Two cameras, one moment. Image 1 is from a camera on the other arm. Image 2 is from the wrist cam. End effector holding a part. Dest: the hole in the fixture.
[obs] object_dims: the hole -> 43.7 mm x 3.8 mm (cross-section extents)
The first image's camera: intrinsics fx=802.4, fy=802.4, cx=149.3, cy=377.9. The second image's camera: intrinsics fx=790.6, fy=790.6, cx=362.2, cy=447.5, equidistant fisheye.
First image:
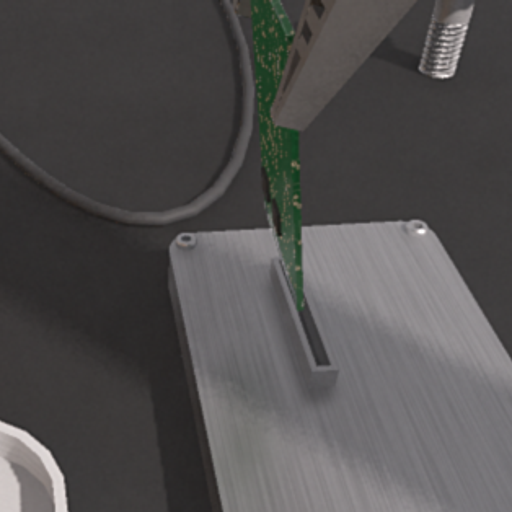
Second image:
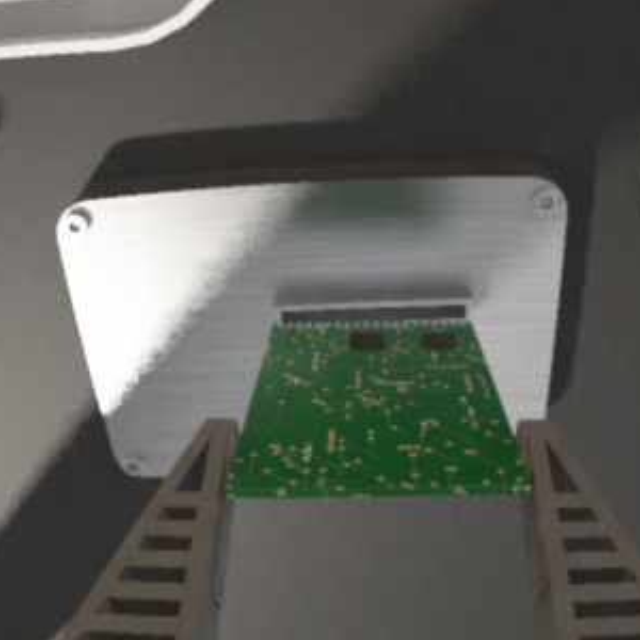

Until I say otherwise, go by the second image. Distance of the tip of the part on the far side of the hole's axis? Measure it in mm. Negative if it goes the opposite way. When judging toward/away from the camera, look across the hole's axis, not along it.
-8.2
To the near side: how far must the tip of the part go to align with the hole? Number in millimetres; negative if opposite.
-8.2
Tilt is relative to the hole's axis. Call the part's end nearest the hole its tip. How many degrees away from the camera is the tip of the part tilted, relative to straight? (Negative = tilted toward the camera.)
10°
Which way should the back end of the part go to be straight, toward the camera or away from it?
Away from the camera, by 10°.
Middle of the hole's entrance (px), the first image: (303, 309)
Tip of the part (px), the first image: (283, 256)
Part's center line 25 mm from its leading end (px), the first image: (278, 171)
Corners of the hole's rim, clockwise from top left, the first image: (278, 260), (291, 259), (331, 365), (316, 366)
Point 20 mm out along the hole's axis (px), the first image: (314, 249)
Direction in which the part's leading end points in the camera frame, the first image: [0.16, 0.67, 0.73]
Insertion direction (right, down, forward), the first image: [-0.01, 0.70, 0.72]
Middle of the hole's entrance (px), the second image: (373, 314)
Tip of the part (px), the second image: (372, 324)
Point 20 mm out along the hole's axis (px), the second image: (376, 359)
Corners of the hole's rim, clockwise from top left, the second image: (280, 311), (466, 304), (465, 318), (282, 325)
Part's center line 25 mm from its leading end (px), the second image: (374, 371)
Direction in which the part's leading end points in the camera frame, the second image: [0.00, -0.48, 0.88]
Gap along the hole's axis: 19.0 mm
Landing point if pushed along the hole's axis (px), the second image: (369, 283)
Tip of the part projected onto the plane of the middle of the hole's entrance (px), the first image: (274, 313)
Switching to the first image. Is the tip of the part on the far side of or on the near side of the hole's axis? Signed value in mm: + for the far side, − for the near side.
-3.4
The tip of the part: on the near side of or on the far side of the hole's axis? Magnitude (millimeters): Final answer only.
Near side, 3.4 mm
